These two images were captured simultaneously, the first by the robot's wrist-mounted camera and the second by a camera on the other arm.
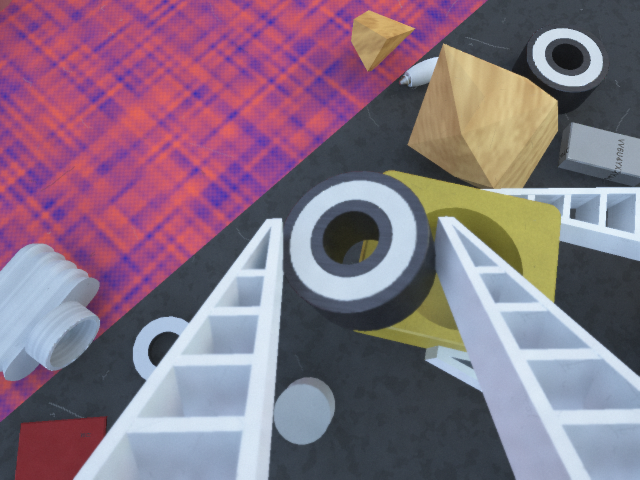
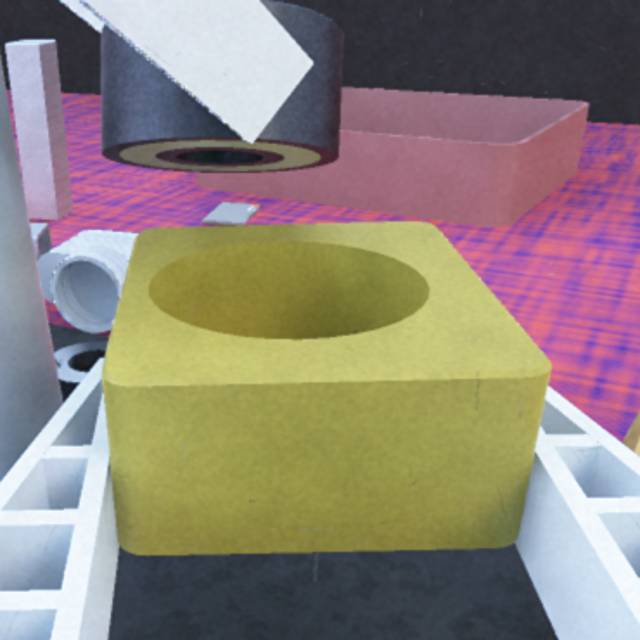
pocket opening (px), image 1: (459, 266)
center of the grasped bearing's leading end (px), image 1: (367, 263)
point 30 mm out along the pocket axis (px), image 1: (491, 238)
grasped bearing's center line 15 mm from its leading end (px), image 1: (354, 244)
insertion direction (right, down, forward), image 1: [-0.01, 0.30, 0.95]
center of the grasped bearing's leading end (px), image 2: (219, 157)
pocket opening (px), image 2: (287, 283)
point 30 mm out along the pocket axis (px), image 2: (291, 67)
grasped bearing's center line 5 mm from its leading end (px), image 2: (220, 127)
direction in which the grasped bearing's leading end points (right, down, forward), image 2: [-0.02, 0.99, 0.16]
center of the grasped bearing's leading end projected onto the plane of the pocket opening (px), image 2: (221, 226)
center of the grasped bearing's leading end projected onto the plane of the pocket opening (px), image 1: (363, 273)

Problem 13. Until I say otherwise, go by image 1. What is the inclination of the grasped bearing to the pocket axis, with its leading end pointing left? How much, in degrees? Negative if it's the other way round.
-19

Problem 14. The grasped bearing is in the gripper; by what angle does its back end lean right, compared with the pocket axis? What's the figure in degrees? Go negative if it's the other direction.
-19

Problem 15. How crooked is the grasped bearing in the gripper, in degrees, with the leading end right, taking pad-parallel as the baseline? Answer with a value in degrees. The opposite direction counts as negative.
+19

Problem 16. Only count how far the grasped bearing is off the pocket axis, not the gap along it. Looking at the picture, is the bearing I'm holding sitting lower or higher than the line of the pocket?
lower

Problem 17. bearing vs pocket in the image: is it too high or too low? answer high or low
low

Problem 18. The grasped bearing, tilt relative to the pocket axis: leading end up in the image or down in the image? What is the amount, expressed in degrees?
down, 7°

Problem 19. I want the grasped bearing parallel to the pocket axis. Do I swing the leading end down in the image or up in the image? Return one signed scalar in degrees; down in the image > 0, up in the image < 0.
-7
